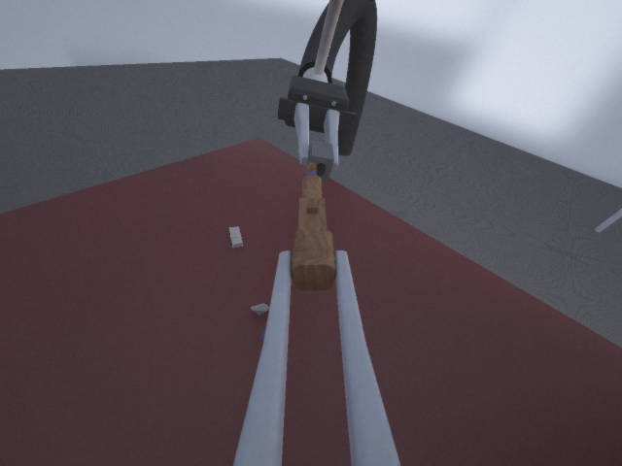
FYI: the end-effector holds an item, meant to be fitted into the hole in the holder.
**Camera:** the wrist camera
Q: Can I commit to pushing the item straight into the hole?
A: Not yet. Twist the item 12 degrees clockwise, as seen from its rear end. Move the item 7.0 mm right and 2.4 mm farther from the camera. Then guide it straight in.

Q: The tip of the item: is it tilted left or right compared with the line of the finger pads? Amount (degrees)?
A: 0 degrees

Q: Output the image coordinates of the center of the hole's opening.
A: (319, 170)

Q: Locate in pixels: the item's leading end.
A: (311, 169)

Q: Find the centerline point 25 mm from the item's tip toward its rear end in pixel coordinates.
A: (311, 186)

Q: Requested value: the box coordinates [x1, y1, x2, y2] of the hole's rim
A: [314, 163, 325, 176]

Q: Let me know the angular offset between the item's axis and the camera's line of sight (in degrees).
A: 32

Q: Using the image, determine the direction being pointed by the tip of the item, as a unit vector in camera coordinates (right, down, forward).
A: [-0.01, -0.73, 0.69]

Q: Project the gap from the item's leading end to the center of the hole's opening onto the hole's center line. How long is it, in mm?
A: 1.4 mm

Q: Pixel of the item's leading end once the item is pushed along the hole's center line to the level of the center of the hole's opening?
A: (311, 168)

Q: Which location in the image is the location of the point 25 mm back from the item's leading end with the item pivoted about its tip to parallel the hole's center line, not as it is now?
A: (311, 186)
